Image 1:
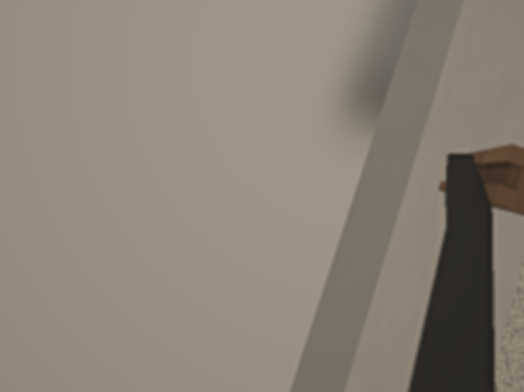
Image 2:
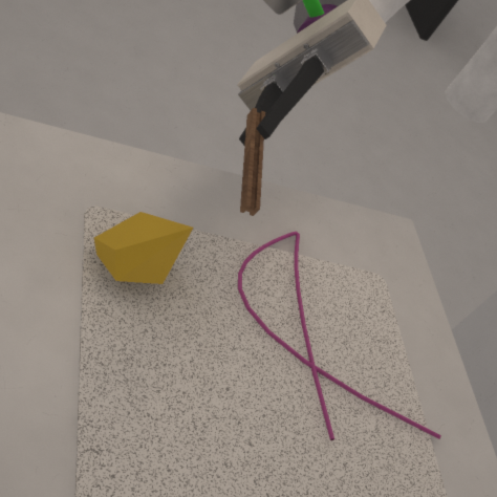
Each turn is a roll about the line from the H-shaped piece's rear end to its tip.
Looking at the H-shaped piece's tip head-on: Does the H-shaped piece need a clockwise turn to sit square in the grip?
Yes
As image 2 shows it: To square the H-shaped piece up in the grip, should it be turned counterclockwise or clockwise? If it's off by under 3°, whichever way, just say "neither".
Clockwise
